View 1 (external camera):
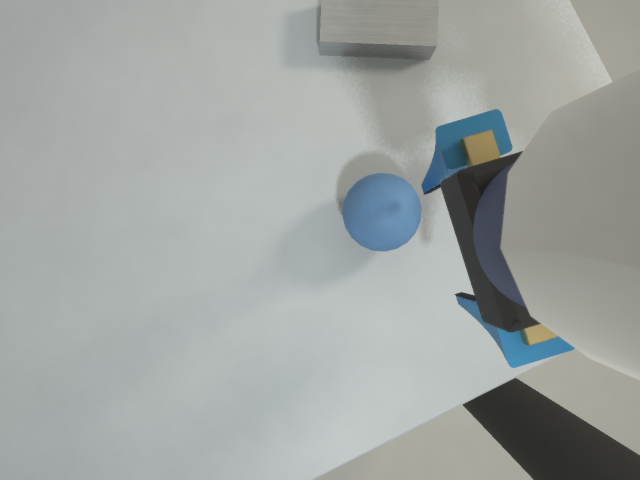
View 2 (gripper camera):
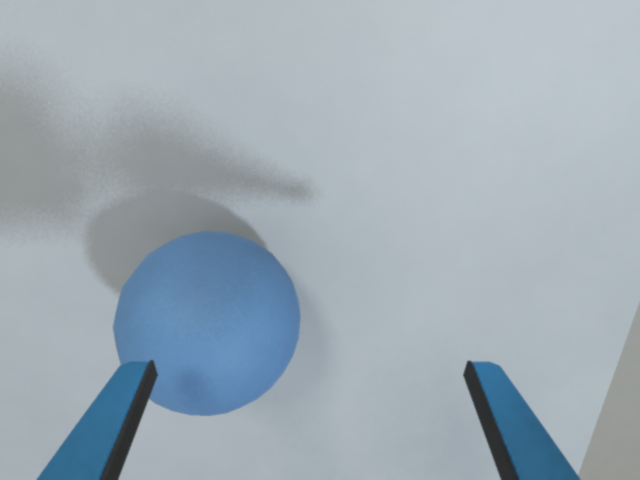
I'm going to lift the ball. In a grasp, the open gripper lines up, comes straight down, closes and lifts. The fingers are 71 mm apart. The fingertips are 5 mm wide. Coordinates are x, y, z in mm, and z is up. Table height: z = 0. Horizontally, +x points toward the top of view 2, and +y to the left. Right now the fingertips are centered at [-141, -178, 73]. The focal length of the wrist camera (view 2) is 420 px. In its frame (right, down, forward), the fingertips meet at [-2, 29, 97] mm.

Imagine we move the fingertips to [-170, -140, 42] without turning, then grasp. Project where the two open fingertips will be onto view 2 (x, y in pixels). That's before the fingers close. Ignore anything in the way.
[87, 348] and [304, 348]

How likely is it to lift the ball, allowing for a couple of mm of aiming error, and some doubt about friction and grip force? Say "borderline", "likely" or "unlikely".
borderline
